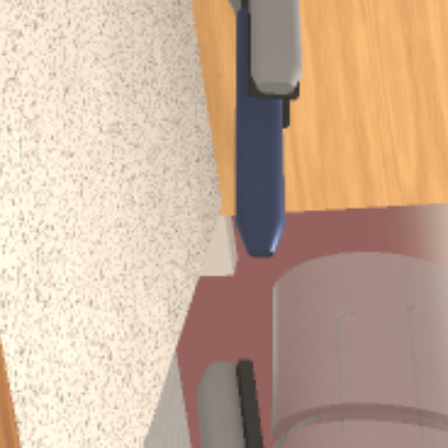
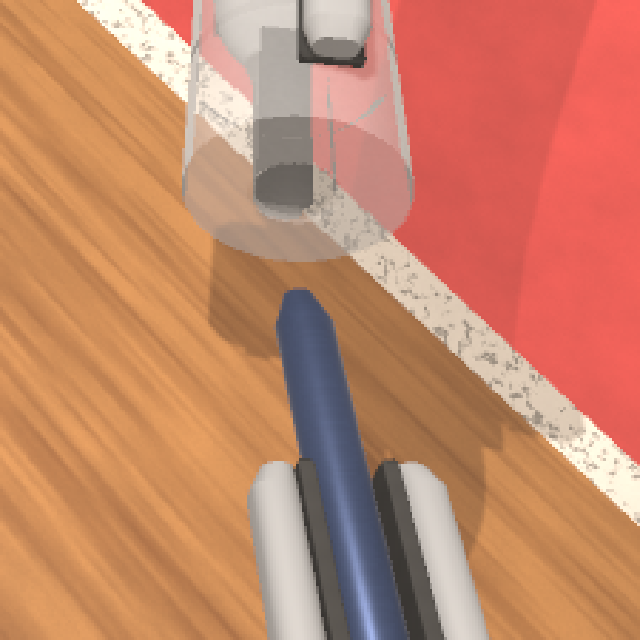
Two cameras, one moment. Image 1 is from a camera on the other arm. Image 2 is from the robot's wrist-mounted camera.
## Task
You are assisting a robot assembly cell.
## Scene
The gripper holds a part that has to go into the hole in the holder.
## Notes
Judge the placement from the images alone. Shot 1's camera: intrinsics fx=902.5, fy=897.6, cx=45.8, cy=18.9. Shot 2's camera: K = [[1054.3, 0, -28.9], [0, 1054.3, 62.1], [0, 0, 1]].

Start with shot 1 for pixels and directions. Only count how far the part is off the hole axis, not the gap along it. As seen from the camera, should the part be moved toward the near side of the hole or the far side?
far
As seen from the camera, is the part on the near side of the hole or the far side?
near
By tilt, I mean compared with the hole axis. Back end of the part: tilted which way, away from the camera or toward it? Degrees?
Toward the camera, 10°
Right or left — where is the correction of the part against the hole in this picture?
Right
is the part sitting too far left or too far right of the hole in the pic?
too far left
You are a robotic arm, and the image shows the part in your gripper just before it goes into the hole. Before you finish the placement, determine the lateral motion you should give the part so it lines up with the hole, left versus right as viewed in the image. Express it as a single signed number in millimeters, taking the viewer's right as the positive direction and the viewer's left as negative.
+12.2 mm
